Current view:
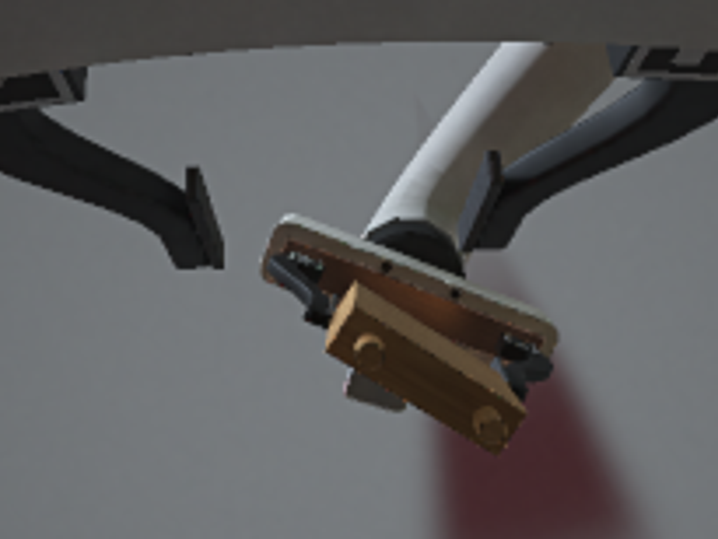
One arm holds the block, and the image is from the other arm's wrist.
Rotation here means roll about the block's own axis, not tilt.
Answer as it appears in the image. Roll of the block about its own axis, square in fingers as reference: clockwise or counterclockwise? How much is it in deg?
11 degrees clockwise
